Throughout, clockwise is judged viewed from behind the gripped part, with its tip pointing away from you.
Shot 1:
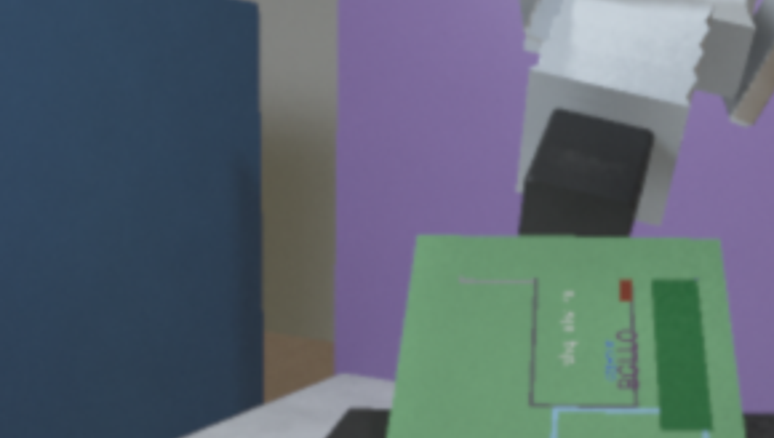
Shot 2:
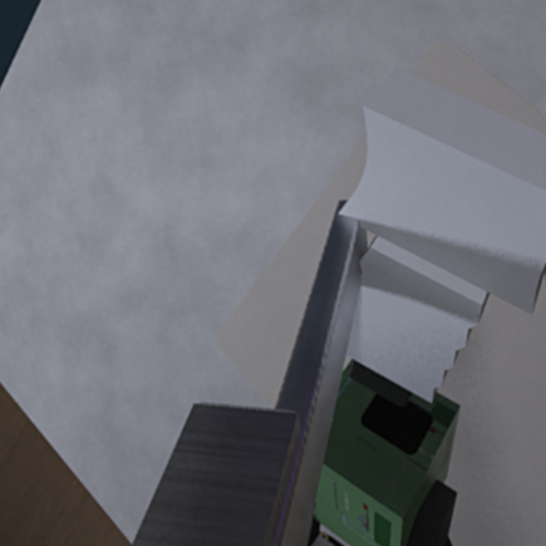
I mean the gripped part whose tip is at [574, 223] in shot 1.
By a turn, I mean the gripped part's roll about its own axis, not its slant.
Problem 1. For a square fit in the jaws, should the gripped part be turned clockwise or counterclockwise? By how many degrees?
Counterclockwise, 18°
